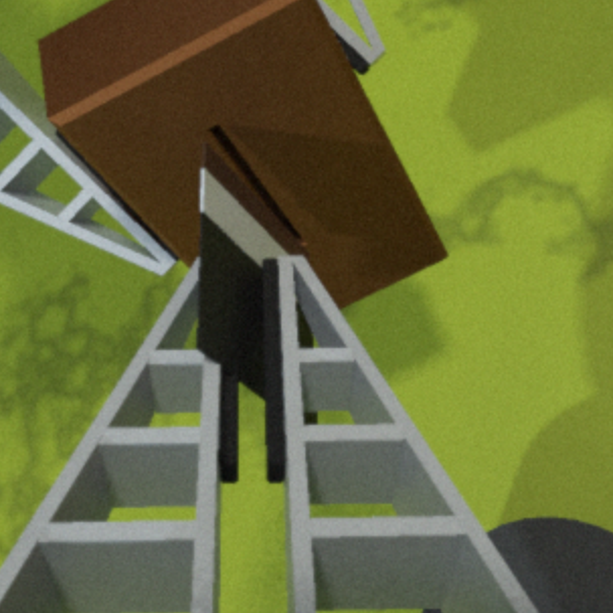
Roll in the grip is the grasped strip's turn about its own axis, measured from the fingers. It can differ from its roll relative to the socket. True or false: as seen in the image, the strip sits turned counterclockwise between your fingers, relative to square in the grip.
True
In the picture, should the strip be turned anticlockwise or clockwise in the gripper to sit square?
clockwise
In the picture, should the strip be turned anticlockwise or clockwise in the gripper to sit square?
clockwise
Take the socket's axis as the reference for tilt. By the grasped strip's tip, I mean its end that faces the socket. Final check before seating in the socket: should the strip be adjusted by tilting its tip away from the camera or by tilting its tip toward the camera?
It should be adjusted by tilting its tip 3° away from the camera.
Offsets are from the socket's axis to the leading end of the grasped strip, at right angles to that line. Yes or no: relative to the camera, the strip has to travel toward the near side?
No
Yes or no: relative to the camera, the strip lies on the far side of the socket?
No
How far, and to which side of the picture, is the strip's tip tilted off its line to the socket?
14° to the right
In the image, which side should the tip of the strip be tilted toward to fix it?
Left
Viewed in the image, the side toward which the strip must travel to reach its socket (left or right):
Right
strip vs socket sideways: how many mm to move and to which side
0.6 mm, right
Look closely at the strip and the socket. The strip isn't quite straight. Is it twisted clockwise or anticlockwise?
anticlockwise
